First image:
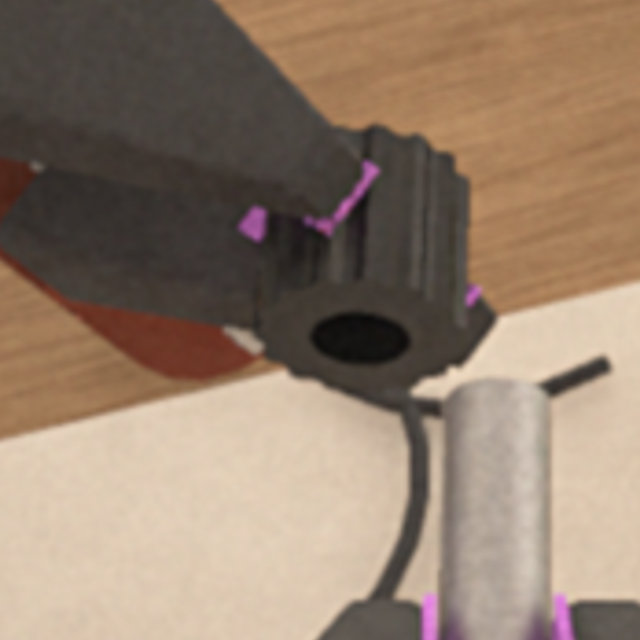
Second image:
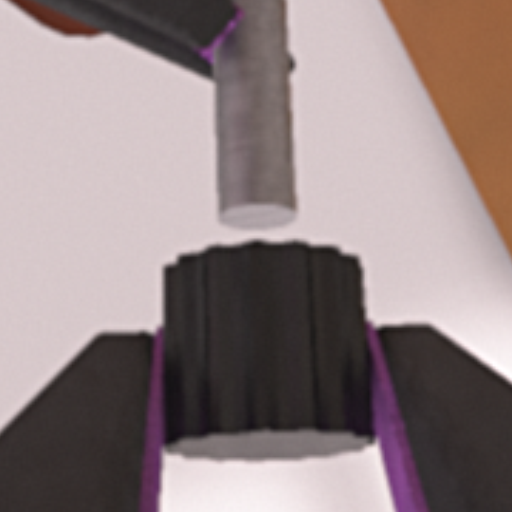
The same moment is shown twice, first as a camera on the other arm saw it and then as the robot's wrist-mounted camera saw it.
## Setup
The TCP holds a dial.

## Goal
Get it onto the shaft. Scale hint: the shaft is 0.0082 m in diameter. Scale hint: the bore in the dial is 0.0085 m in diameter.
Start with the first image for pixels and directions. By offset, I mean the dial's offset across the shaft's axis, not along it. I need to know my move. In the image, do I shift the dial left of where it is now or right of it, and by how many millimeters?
Right of it, 11.1 mm

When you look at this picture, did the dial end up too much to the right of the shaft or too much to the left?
left

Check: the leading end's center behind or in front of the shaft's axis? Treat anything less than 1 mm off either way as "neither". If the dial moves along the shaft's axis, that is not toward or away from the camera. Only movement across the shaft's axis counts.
Behind

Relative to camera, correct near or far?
Near
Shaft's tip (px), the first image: (497, 404)
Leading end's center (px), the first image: (360, 339)
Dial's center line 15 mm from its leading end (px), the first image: (369, 195)
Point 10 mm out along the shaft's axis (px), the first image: (498, 296)
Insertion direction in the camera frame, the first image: [-0.03, 0.87, -0.49]
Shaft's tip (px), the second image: (257, 217)
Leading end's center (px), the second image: (262, 270)
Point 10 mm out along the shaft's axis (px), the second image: (261, 313)
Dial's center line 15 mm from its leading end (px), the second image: (269, 441)
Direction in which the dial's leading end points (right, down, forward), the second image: [-0.03, -0.93, 0.36]
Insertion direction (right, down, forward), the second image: [-0.03, -0.93, 0.36]
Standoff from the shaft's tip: 9.2 mm
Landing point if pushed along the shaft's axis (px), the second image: (258, 173)
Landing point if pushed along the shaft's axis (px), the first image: (354, 436)
